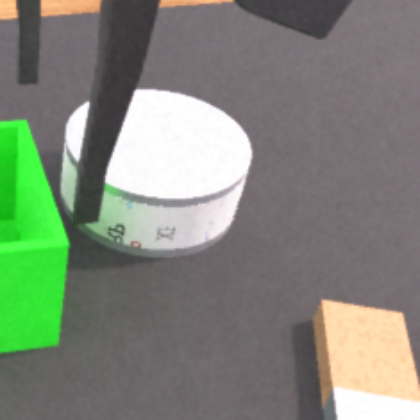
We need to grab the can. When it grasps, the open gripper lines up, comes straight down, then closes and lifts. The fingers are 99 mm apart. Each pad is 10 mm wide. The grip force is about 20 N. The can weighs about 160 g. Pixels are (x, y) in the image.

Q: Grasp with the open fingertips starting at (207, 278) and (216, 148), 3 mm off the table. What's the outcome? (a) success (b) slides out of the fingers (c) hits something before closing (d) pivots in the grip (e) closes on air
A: b
